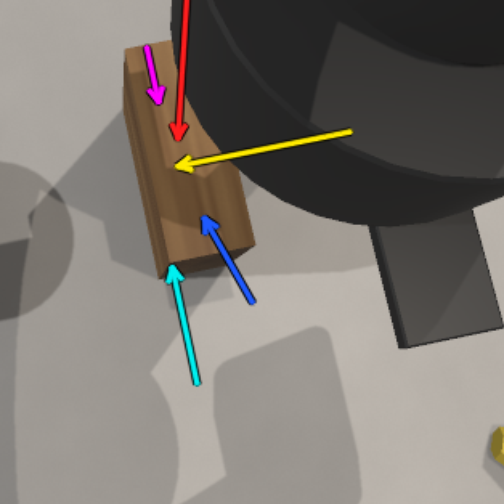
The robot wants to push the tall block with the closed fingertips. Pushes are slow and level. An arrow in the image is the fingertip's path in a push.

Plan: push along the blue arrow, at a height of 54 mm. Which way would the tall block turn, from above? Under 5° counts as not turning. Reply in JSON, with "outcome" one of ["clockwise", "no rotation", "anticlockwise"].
{"outcome": "no rotation"}
